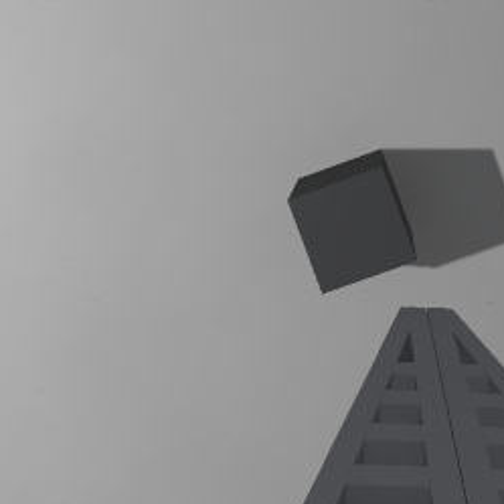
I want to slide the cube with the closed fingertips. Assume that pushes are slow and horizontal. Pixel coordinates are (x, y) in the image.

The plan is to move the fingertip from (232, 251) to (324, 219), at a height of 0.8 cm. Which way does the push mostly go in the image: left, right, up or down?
right

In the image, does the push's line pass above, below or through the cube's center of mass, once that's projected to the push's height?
Through it

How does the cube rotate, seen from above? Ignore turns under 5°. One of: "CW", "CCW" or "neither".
neither
